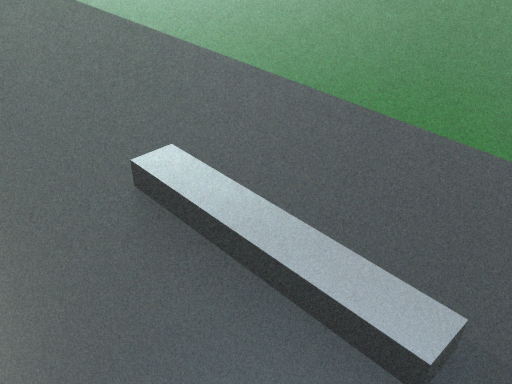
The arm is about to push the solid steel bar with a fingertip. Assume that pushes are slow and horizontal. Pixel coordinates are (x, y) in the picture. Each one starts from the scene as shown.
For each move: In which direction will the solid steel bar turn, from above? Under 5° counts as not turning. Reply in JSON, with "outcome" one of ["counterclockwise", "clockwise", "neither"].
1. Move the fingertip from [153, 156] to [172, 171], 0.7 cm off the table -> {"outcome": "neither"}
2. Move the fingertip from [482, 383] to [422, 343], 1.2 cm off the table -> {"outcome": "neither"}
